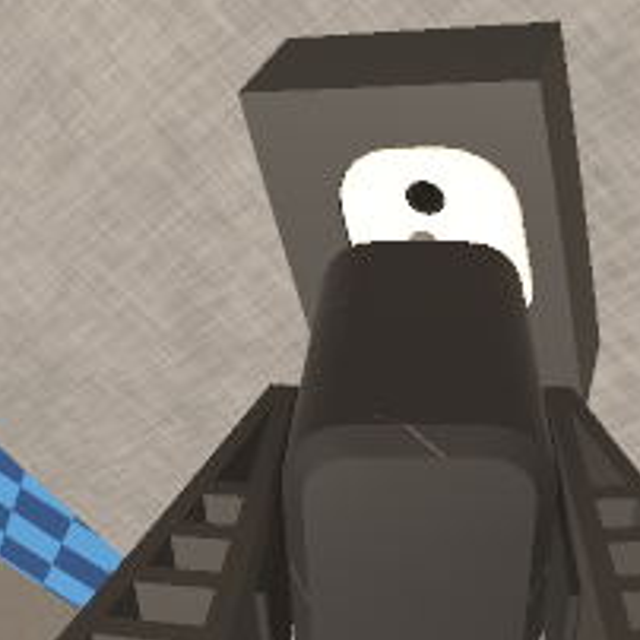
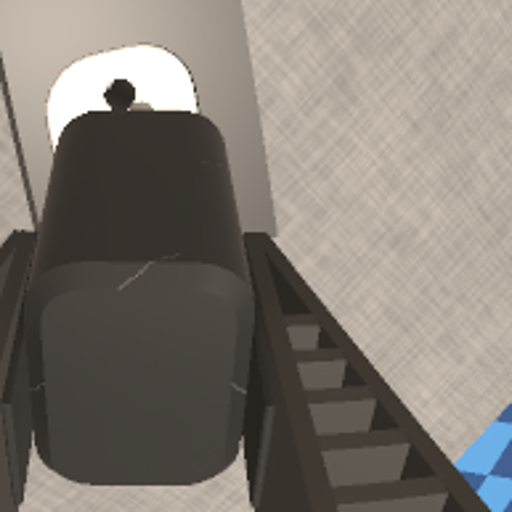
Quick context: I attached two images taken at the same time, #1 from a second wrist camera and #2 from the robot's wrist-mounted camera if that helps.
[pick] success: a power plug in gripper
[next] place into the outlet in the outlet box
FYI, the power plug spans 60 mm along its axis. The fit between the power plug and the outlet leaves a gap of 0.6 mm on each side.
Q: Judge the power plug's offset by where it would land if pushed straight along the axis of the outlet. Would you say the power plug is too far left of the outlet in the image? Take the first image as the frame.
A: No

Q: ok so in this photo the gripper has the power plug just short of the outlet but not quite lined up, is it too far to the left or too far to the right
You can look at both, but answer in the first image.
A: too far to the right

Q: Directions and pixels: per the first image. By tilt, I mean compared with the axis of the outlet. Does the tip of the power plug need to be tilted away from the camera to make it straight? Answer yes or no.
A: no

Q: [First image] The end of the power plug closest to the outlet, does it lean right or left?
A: It leans left.

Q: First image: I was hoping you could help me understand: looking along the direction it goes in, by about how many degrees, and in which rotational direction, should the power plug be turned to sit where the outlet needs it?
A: 9.5° counterclockwise
